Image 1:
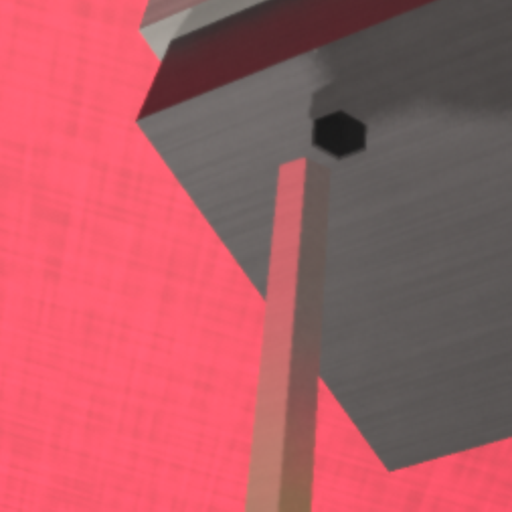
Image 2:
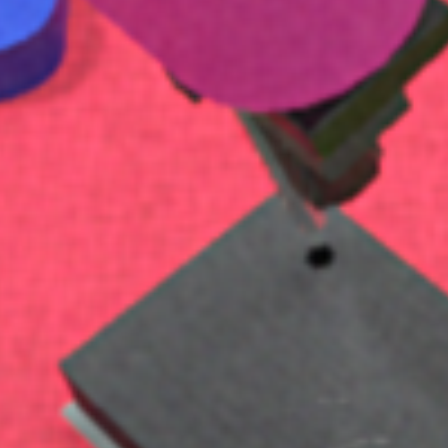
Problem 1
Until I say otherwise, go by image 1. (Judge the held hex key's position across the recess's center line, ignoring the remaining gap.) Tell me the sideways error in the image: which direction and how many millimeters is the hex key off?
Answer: Left, 2.5 mm
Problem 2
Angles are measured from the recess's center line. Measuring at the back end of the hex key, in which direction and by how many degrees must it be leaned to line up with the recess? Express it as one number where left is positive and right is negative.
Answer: +5.2°
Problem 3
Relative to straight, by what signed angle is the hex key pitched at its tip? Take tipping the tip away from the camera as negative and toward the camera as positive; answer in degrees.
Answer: +7.8°
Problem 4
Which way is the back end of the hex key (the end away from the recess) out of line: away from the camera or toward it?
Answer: Away from the camera
